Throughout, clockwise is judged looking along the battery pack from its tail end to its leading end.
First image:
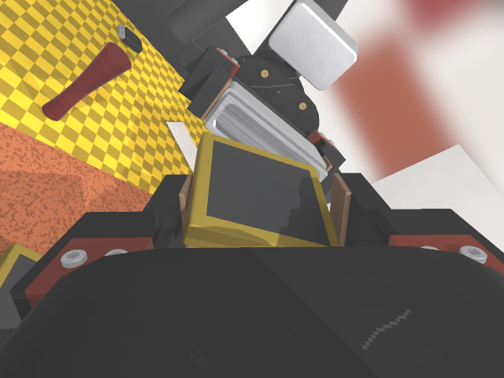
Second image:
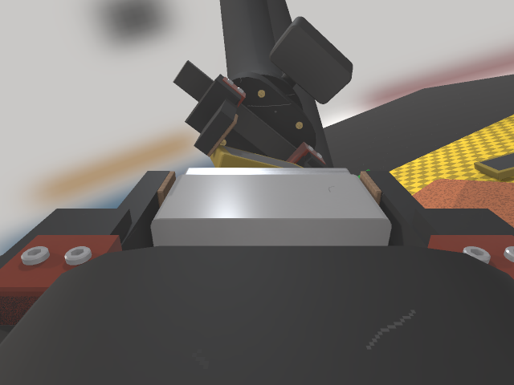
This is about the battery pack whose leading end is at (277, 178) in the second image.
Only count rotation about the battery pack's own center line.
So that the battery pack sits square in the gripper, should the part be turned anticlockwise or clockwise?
anticlockwise
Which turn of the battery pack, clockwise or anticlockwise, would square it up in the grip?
anticlockwise
